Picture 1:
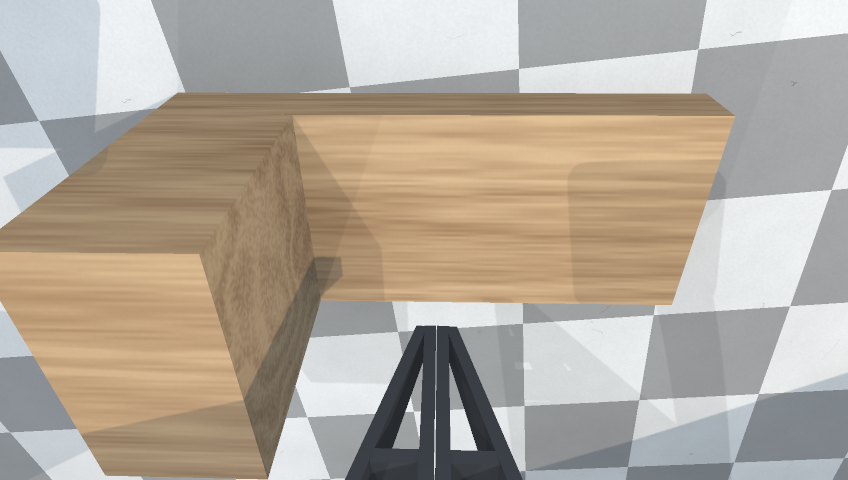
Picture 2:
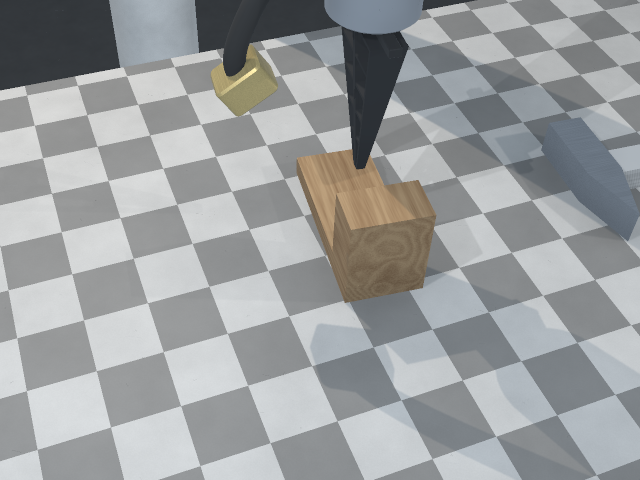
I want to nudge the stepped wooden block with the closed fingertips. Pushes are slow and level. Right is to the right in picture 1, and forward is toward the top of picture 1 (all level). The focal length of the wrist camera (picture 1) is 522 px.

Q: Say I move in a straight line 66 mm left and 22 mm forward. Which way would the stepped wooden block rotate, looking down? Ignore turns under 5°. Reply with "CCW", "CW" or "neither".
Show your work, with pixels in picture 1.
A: The push goes from [436, 337] to [61, 239].
In picture 1, it goes mostly left.
The center of mass is at [340, 237]. Projected to the push's height, it's at [309, 341].
The push's line passes above the center of mass.
Pushing left, above the center of mass, turns it counterclockwise.
Answer: CCW

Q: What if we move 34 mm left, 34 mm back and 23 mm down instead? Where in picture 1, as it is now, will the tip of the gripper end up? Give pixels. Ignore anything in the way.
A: [311, 367]

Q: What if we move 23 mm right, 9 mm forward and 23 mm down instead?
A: [541, 237]
